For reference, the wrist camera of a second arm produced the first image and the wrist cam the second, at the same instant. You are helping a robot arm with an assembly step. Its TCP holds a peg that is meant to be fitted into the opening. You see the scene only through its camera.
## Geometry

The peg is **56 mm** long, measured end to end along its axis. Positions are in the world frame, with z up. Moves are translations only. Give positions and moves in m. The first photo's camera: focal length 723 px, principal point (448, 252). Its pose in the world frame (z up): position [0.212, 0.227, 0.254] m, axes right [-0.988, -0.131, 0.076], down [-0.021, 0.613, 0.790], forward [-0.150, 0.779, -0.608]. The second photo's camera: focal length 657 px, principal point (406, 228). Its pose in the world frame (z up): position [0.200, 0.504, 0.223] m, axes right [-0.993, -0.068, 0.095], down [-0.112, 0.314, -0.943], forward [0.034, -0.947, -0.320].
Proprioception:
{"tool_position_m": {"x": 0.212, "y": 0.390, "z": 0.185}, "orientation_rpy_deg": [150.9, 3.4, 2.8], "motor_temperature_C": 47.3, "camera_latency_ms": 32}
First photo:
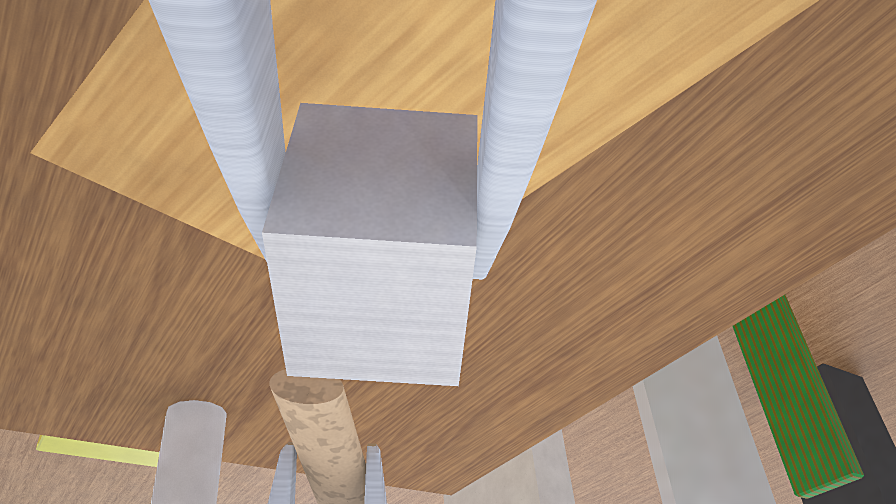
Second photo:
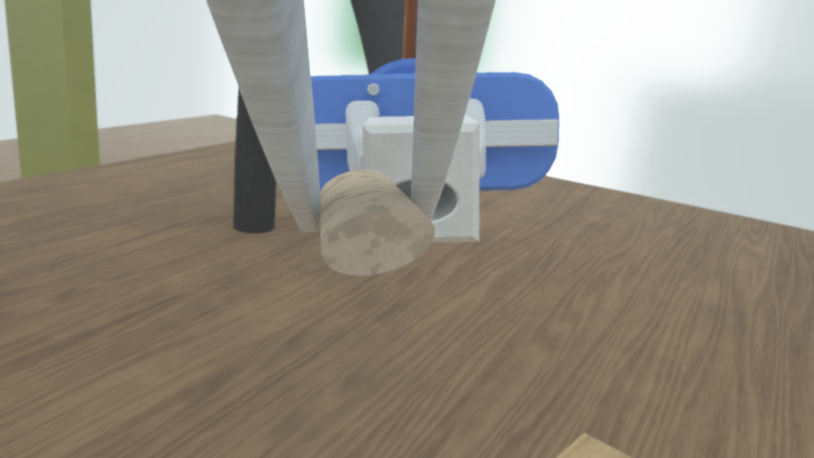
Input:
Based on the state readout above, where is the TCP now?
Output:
{"x": 0.212, "y": 0.390, "z": 0.185}

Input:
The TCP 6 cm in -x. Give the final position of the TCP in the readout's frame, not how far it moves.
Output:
{"x": 0.152, "y": 0.390, "z": 0.185}

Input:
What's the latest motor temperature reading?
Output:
47.3 C
